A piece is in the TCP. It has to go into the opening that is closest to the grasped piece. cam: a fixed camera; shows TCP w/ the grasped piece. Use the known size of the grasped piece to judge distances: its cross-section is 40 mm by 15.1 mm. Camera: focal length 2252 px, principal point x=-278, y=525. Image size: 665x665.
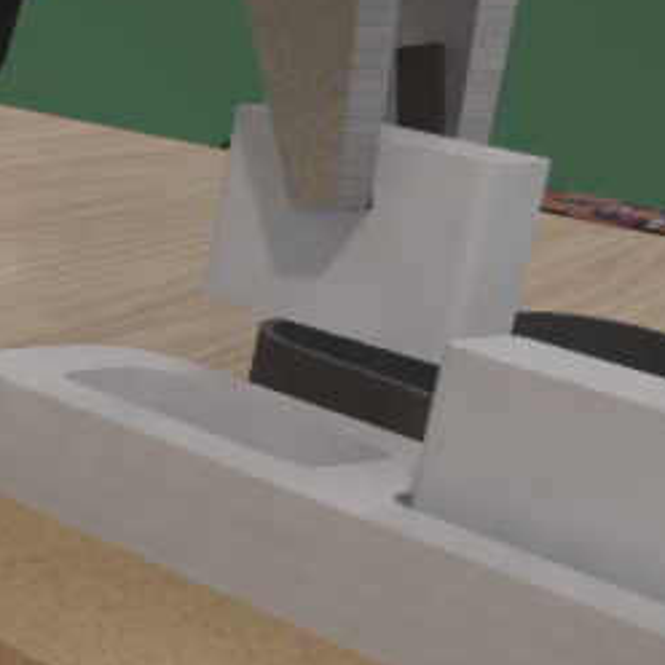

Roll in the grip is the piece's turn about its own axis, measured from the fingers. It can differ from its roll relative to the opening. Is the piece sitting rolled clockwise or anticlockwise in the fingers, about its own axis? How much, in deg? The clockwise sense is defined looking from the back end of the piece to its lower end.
0 deg
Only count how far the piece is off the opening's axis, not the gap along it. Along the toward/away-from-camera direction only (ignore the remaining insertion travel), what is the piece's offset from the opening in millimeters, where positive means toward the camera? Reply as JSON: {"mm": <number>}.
{"mm": -17}
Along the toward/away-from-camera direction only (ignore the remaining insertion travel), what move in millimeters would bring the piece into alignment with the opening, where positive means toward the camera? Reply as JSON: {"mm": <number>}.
{"mm": 17}
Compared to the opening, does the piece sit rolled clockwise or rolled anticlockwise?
anticlockwise
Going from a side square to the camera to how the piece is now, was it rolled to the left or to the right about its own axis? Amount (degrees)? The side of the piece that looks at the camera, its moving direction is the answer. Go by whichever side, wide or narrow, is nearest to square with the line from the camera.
left, 33 deg
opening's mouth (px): x=221, y=413
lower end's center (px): x=349, y=325
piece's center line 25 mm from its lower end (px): x=387, y=138
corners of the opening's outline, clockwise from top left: x=51, y=372, x=147, y=364, x=405, y=456, x=307, y=469
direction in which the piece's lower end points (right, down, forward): [-0.11, 0.94, 0.31]
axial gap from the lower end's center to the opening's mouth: 11 mm
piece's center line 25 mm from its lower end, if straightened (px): x=387, y=138
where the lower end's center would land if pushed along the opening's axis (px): x=332, y=404
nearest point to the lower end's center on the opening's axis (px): x=237, y=331
